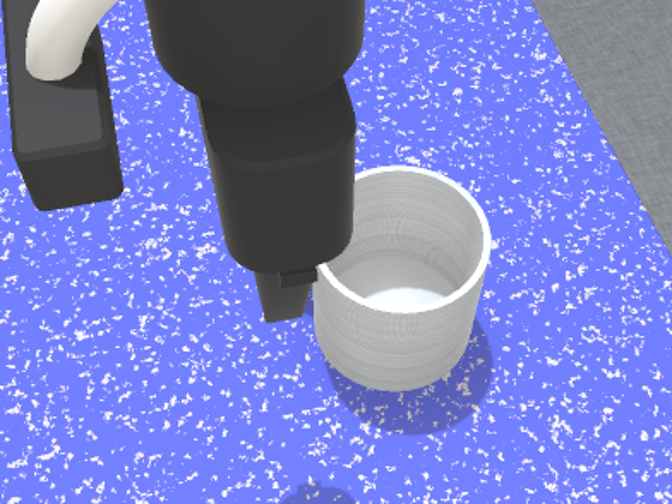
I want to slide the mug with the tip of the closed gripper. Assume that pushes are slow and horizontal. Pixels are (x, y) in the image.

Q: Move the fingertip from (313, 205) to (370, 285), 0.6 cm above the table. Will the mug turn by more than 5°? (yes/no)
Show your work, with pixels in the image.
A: In the image, it goes mostly down.
The center of mass is at (385, 284). Projected to the push's height, it's at (383, 311).
The push's line passes through the center of mass.
Pushing down, through the center of mass, slides it with almost no turn.
Answer: no
